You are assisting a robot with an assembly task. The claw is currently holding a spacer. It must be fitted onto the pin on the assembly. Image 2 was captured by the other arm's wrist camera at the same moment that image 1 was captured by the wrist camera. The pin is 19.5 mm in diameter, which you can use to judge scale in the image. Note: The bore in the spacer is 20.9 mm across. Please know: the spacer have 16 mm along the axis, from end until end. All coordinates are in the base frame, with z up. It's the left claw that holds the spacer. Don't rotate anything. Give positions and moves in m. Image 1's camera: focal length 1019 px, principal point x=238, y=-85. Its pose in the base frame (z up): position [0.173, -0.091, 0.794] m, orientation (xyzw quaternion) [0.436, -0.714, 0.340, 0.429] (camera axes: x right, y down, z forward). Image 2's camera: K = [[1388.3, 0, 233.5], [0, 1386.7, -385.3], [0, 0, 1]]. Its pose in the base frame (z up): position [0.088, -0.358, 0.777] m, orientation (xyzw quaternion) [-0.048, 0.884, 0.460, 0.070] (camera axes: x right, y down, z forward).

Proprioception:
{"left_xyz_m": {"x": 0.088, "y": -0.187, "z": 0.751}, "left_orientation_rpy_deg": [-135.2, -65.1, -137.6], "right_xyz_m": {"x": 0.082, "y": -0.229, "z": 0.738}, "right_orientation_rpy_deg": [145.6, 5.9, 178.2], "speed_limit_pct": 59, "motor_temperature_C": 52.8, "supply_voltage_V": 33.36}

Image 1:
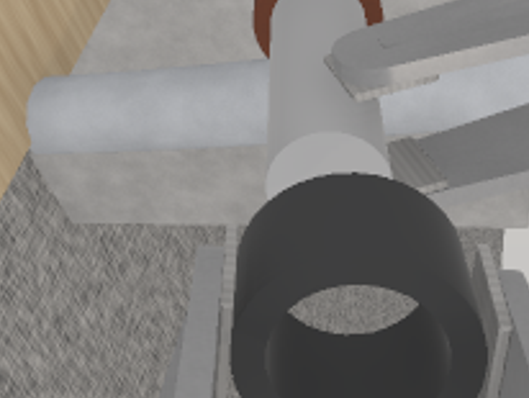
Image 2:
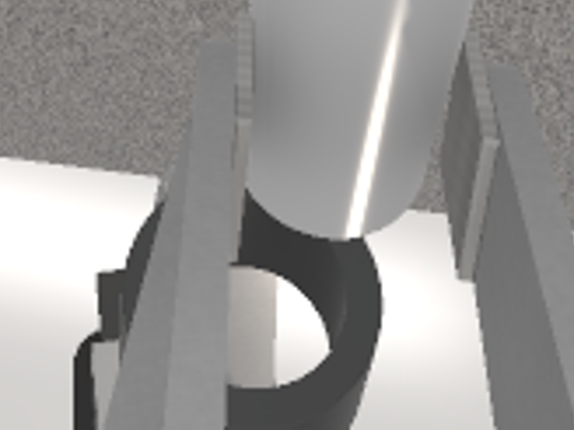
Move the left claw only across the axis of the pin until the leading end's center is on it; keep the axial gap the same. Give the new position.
{"x": 0.083, "y": -0.186, "z": 0.748}
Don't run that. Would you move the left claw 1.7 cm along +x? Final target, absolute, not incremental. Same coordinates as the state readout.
{"x": 0.105, "y": -0.187, "z": 0.751}
